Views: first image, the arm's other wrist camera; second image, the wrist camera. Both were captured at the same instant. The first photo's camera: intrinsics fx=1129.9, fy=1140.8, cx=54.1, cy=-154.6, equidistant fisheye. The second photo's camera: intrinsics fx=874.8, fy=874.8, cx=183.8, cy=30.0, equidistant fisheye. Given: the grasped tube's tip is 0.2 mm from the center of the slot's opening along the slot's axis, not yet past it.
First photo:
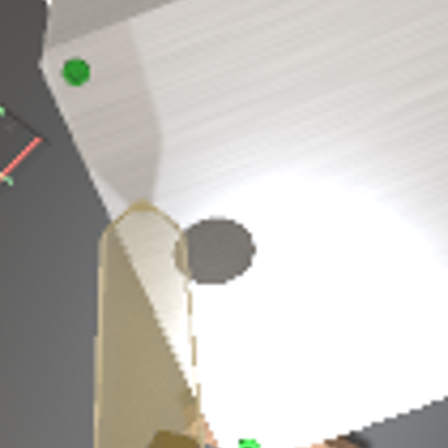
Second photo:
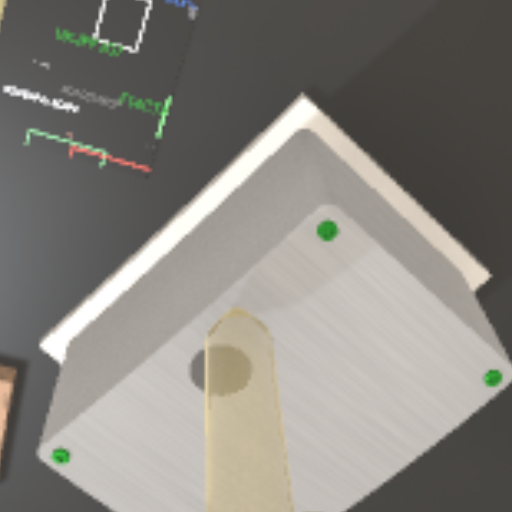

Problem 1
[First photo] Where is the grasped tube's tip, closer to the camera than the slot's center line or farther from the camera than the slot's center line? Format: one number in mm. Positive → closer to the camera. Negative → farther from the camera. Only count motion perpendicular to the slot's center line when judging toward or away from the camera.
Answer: 11.3

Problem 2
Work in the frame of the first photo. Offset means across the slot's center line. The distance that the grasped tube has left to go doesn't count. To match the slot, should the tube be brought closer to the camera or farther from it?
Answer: Farther
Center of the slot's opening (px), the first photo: [214, 252]
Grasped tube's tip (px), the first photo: [141, 207]
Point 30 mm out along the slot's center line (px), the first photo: [227, 352]
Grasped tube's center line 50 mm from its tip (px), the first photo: [147, 383]
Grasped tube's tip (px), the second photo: [236, 313]
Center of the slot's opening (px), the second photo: [220, 370]
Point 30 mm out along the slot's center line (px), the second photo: [221, 447]
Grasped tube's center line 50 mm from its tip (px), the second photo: [245, 446]
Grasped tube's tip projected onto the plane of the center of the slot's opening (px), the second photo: [236, 313]
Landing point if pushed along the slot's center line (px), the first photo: [141, 207]
